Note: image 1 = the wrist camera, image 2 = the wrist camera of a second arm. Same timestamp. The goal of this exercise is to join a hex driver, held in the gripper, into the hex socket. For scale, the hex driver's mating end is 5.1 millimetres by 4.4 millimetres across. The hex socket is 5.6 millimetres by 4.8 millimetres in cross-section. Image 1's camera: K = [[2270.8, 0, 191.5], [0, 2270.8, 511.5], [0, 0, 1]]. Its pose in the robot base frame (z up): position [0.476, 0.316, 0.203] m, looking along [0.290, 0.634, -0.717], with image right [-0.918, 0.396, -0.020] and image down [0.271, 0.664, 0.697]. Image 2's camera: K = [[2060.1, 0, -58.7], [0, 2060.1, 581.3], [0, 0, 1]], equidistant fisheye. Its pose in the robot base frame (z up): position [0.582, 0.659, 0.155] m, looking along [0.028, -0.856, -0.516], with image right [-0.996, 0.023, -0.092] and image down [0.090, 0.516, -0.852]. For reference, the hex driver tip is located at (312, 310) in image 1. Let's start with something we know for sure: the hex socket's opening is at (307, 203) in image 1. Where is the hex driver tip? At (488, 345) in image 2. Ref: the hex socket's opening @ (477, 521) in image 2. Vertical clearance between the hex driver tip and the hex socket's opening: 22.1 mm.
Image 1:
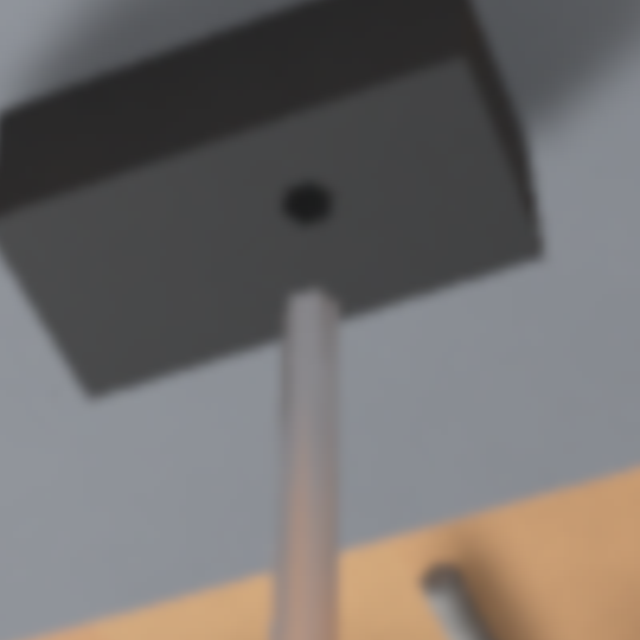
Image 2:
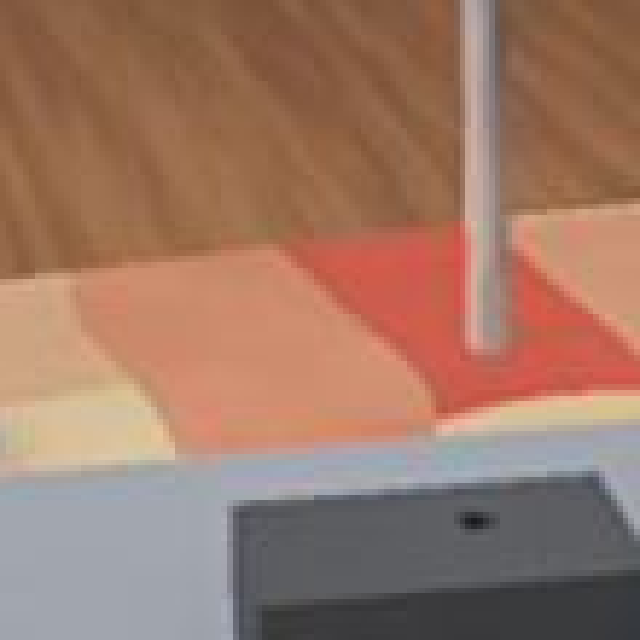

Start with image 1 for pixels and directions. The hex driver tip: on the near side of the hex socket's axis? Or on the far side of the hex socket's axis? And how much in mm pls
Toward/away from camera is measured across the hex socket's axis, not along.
5 mm to the near side
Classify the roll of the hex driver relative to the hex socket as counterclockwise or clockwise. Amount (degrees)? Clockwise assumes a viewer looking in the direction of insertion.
Hard to tell from this view: probably between 16 degrees clockwise and 19 degrees counterclockwise. I'd look again from closer, or from another side.
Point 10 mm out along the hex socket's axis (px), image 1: (309, 267)
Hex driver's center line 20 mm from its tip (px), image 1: (308, 459)
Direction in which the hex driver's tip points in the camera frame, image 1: [0.06, -0.67, 0.74]
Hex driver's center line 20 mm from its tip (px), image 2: (487, 191)
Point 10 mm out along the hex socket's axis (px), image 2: (480, 450)
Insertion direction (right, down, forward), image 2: [0.09, 0.85, 0.52]
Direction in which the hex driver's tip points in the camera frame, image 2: [0.11, 0.87, 0.48]
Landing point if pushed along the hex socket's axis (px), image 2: (482, 503)
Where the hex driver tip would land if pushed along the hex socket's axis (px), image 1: (308, 163)
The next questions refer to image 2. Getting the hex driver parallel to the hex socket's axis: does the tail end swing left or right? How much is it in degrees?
2 degrees right
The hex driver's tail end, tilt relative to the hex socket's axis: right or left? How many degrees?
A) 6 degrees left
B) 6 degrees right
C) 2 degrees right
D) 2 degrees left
D
